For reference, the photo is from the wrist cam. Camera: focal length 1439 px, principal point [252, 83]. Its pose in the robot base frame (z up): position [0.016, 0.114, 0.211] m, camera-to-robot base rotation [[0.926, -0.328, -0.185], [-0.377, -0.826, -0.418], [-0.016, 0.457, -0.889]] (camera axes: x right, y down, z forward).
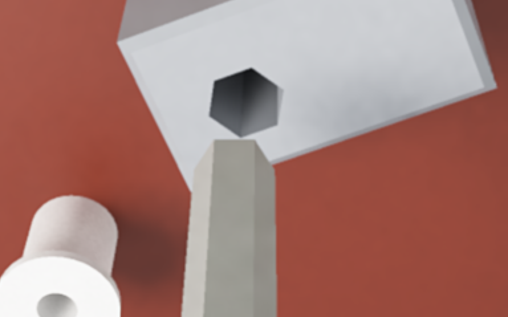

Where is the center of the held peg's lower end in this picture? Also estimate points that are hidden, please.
[234, 167]
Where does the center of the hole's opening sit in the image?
[246, 103]
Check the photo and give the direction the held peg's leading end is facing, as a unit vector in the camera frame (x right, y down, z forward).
[0.01, -0.46, 0.89]
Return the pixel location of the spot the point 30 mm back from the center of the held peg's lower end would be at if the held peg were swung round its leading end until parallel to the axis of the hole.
[227, 310]
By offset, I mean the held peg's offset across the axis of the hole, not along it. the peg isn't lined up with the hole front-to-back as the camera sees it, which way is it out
forward, toward the camera
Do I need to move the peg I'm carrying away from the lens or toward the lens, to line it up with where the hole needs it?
I need to move it away from the lens.
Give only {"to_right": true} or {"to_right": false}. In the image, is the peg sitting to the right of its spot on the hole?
{"to_right": false}
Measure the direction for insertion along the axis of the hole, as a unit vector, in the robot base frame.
[0.00, 0.00, -1.00]
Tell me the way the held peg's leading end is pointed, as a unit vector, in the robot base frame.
[-0.01, 0.01, -1.00]
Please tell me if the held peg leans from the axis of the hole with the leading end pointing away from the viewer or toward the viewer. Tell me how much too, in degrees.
0°
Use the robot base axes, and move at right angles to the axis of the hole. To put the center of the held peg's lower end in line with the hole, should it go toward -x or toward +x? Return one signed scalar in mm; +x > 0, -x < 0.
-0.4
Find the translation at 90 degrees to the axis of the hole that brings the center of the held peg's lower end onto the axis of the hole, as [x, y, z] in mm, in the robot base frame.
[-0.4, -3.6, 0.0]
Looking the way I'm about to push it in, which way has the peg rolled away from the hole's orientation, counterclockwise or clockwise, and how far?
Clockwise, 23°.
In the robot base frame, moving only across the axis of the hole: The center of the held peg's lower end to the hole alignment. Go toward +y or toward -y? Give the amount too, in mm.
-y, 3.6 mm
